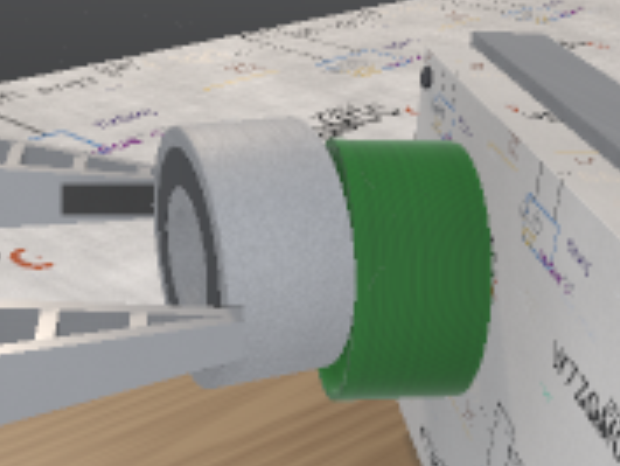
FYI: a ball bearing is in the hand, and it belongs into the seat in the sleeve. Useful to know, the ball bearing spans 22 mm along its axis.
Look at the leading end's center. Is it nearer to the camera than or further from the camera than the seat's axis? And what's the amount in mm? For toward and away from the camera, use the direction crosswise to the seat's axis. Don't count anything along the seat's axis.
Hard to tell from this view: somewhere between 19 mm nearer and 2 mm nearer. A closer look or another angle would help.
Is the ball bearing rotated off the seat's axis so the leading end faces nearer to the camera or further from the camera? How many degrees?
further, 12°
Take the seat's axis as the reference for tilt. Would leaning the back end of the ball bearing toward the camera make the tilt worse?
Yes
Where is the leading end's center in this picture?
(301, 242)
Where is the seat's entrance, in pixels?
(328, 269)
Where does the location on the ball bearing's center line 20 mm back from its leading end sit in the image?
(195, 256)
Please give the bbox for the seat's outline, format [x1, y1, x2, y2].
[309, 148, 353, 391]
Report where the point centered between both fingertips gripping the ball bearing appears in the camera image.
(230, 254)
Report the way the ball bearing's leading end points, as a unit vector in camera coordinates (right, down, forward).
[0.91, -0.12, 0.40]
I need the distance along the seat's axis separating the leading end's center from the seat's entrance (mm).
6 mm
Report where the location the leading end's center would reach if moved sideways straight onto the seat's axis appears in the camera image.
(296, 269)
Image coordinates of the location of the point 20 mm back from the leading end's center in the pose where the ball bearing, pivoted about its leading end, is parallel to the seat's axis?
(191, 242)
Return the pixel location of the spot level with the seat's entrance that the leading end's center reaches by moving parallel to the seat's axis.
(334, 242)
